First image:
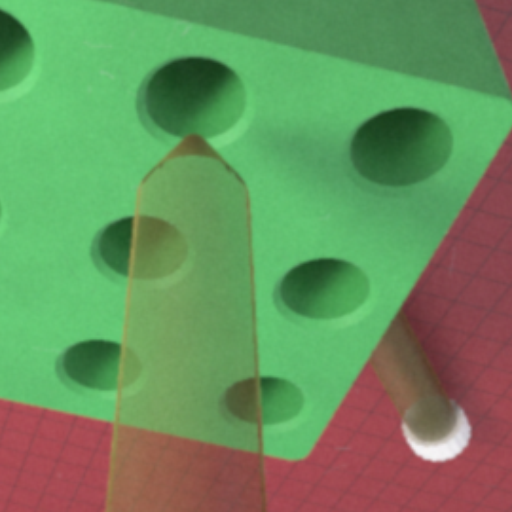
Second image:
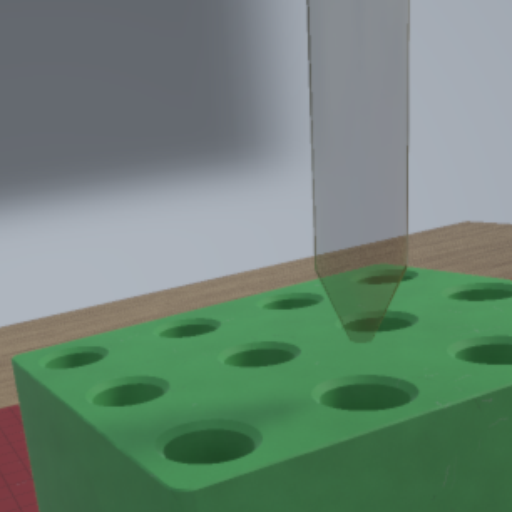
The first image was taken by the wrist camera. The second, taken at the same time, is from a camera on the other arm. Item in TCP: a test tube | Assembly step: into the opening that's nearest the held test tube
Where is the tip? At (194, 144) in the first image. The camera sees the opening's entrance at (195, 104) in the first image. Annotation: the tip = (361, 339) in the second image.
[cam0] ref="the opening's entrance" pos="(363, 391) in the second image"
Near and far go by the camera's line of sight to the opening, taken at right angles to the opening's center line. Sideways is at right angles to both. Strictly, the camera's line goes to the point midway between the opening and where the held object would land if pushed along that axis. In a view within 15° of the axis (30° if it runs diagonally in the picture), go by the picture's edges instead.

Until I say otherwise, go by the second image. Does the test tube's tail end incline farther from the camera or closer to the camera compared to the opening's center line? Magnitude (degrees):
closer, 2°

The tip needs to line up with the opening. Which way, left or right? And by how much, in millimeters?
0 mm

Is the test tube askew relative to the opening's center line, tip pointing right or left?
left
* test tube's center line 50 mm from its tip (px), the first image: (190, 307)
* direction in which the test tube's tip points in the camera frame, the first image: [0.09, -0.58, 0.81]
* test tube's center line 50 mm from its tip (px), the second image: (358, 150)
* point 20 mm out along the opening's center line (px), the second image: (358, 321)
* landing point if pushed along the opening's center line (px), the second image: (364, 392)
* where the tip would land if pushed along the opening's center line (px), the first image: (195, 103)
